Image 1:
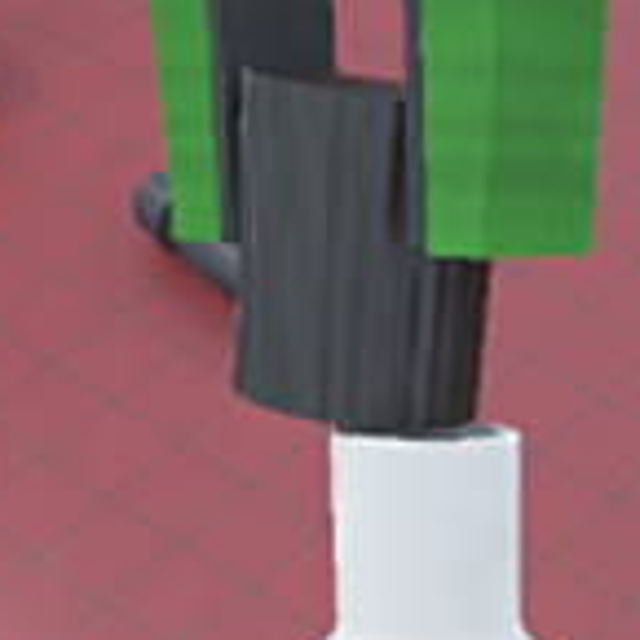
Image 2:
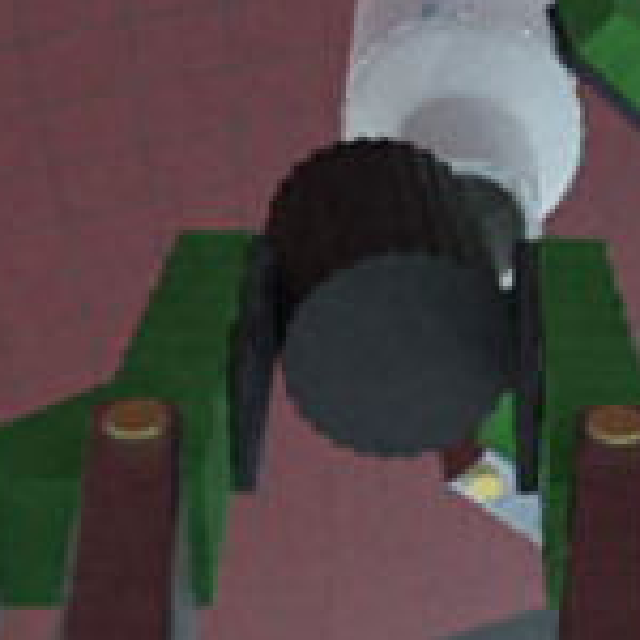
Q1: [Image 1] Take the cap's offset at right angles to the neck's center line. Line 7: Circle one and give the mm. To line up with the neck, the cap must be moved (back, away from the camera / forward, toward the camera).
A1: Forward, toward the camera, 7.2 mm

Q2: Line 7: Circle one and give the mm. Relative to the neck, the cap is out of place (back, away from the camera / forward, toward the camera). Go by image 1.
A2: Back, away from the camera, 7.2 mm

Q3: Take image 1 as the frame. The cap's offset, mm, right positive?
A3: -5.8 mm

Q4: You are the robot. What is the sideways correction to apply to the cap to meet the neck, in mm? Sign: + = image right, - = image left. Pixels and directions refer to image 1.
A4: +5.8 mm

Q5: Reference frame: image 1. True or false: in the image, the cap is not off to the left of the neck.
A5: False

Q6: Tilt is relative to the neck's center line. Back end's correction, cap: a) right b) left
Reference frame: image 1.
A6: b

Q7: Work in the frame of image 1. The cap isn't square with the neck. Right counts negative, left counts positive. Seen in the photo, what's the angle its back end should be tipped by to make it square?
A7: 6°

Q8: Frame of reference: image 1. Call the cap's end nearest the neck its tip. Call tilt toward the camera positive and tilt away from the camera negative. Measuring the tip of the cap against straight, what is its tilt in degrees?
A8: -6°

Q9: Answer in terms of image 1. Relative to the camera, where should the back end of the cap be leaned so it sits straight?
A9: Away from the camera

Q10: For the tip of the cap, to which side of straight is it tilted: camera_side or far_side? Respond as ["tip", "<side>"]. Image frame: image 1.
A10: ["tip", "far_side"]
